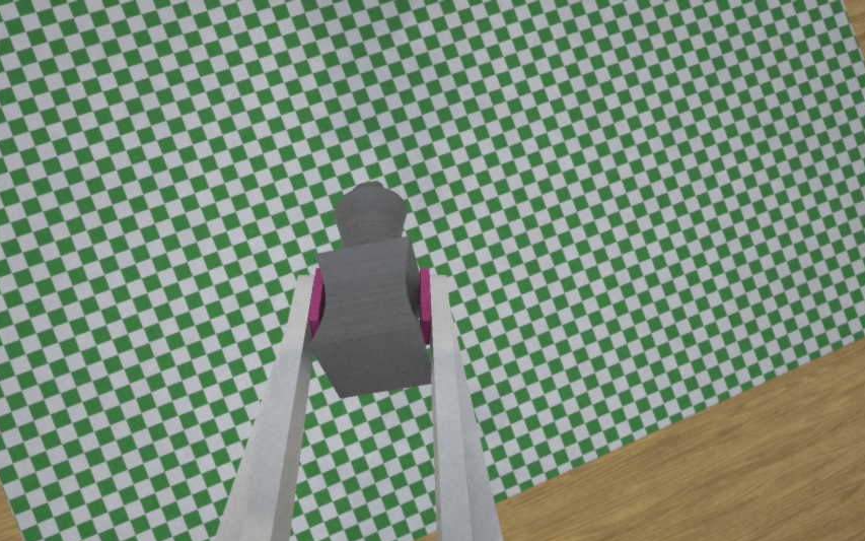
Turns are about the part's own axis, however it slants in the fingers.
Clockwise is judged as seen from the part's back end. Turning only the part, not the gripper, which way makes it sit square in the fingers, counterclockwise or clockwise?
Clockwise
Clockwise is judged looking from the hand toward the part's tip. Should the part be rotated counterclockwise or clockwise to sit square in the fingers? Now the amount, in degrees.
Clockwise, 11°
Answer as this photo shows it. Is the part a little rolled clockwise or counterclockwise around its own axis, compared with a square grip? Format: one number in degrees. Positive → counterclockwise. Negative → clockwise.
+11
